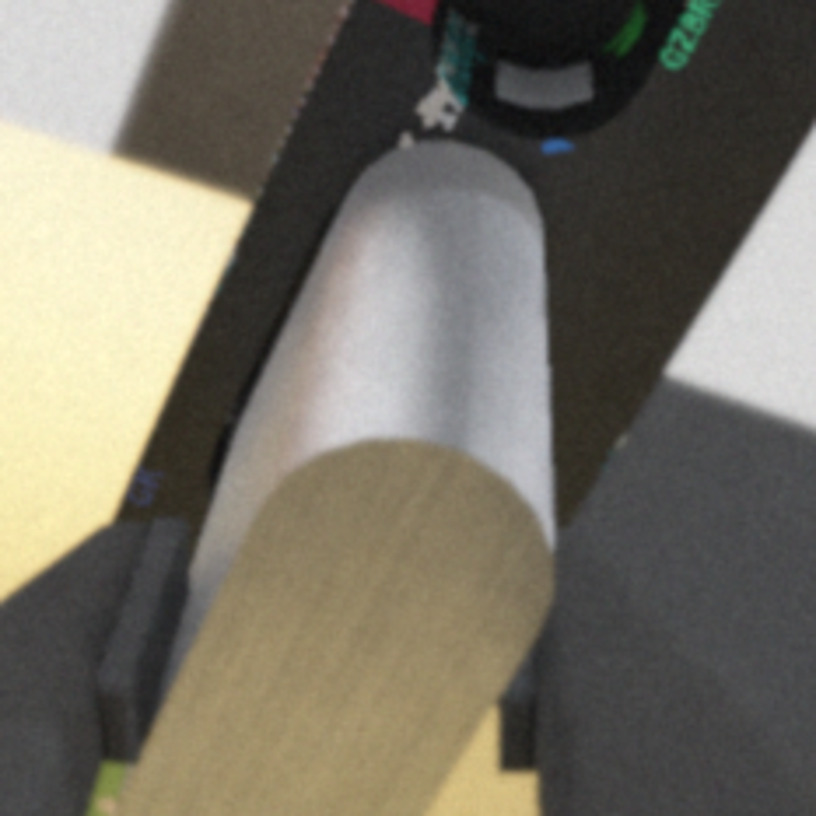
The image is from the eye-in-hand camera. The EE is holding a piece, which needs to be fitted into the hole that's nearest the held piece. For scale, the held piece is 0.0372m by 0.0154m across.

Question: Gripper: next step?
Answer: Shift the piece 1.2 mm left and 3.5 mm away from the camera. Then push it straight in.
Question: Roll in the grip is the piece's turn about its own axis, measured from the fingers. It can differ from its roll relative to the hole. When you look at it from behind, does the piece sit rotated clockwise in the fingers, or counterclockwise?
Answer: clockwise
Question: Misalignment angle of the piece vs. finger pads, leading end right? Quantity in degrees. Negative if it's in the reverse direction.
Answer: 1
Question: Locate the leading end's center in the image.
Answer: (380, 356)
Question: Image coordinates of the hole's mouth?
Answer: (360, 380)
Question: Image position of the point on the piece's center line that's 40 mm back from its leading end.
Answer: (328, 641)
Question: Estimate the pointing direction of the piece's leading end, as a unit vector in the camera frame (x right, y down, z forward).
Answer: [0.05, -0.48, 0.87]
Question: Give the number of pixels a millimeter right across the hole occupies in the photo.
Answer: 12.5
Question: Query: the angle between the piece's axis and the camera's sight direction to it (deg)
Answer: 24 deg
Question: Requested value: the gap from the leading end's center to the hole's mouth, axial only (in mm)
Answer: 2.0 mm
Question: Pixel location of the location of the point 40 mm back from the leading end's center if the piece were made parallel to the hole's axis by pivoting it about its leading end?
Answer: (319, 658)
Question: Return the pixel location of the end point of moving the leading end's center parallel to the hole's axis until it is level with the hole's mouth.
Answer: (382, 345)
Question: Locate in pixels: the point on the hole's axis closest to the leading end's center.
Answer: (357, 391)
